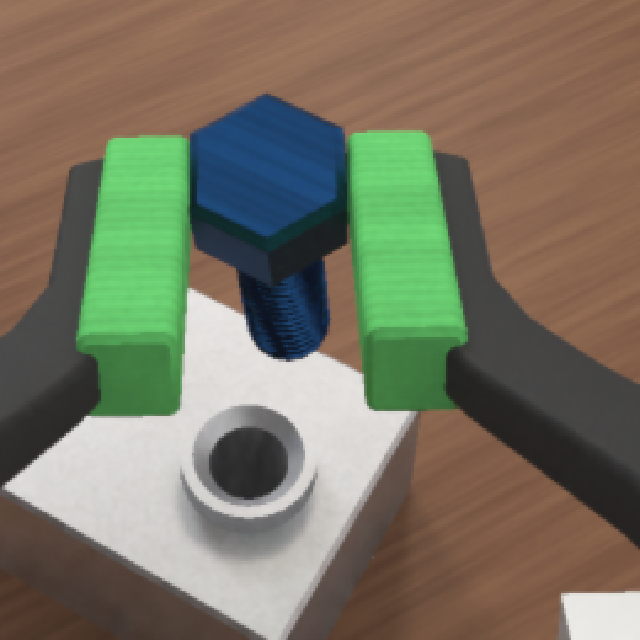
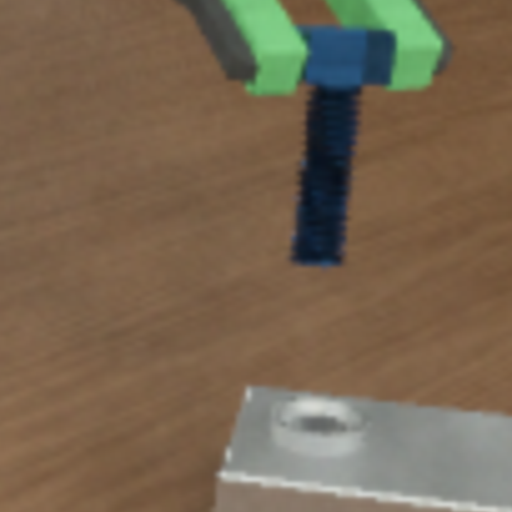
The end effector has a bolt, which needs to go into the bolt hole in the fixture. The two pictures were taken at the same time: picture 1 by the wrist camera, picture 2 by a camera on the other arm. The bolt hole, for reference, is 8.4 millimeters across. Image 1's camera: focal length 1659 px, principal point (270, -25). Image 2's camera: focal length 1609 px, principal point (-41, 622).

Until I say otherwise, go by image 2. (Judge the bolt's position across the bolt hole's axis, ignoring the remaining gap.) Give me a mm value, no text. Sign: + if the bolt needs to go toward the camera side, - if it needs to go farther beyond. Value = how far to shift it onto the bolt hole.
-1.8
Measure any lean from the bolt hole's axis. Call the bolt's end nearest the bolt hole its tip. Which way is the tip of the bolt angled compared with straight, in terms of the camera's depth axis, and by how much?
Toward the camera, 11°
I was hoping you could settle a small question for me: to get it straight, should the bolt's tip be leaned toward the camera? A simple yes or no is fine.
No
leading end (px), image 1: (288, 323)
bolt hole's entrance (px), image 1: (248, 454)
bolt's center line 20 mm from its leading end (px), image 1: (275, 228)
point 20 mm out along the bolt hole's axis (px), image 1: (249, 347)
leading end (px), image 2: (315, 263)
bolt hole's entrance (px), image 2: (319, 415)
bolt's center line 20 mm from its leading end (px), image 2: (332, 113)
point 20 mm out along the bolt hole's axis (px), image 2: (336, 287)
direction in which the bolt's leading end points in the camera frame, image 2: [-0.03, 0.93, 0.37]
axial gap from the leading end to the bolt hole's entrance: 24.0 mm
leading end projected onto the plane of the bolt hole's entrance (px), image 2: (296, 418)
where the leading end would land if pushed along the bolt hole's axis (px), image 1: (284, 453)
